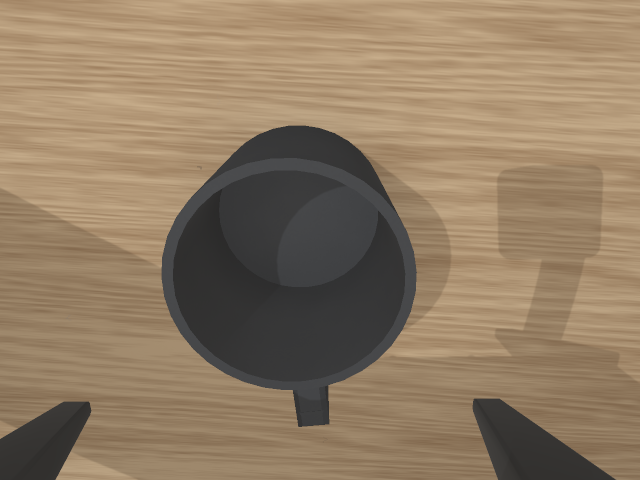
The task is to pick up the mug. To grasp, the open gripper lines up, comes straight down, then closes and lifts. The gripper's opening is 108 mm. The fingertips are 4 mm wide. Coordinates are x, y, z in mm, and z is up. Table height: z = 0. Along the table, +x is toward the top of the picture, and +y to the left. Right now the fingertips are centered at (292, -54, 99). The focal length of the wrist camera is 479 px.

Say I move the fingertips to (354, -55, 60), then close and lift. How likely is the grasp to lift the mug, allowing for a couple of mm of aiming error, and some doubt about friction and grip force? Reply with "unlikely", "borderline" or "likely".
unlikely

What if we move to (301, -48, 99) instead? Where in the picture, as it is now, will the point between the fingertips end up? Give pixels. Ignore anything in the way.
(259, 380)

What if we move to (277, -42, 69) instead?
(256, 382)

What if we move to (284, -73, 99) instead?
(350, 430)
